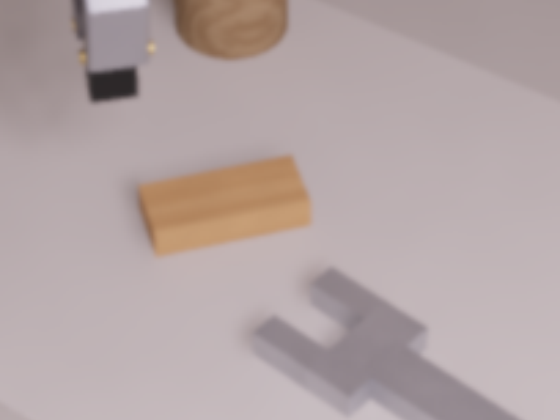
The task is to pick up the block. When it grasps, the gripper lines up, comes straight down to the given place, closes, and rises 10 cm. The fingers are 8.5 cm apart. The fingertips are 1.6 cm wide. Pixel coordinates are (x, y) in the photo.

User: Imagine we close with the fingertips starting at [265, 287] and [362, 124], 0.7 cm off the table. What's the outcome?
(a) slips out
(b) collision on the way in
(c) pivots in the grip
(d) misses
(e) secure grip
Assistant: a
